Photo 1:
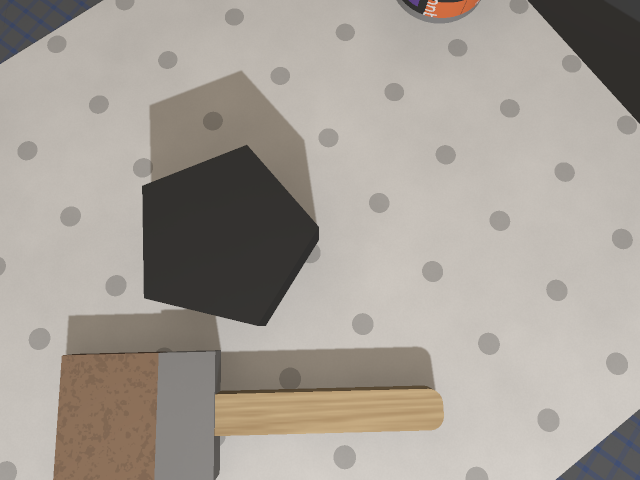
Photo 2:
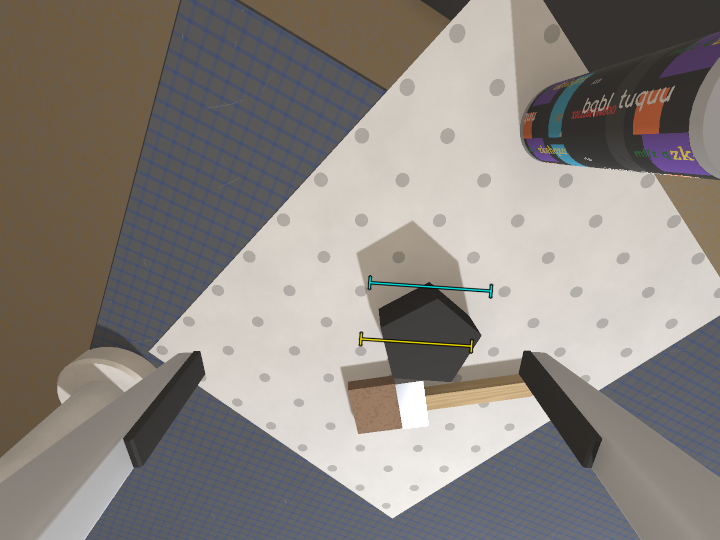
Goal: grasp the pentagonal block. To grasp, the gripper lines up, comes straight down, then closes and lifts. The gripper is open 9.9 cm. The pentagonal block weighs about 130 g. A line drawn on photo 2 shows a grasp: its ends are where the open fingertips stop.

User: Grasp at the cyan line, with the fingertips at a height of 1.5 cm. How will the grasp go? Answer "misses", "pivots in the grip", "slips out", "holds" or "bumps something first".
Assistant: slips out

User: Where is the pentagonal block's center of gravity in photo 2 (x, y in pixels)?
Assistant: (425, 334)
